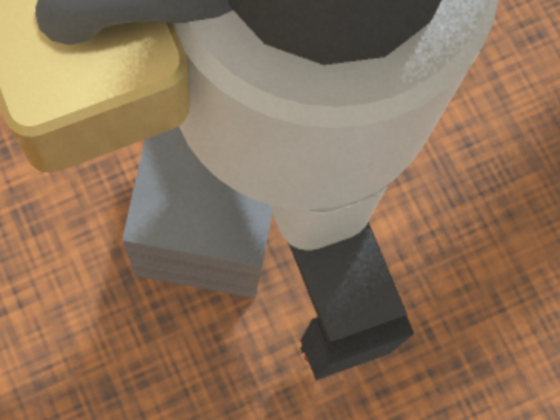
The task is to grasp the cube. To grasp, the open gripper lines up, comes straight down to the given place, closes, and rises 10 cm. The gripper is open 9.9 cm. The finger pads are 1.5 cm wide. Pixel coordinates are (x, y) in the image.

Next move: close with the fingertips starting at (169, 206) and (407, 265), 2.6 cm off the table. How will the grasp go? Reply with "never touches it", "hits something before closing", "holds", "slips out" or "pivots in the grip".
hits something before closing
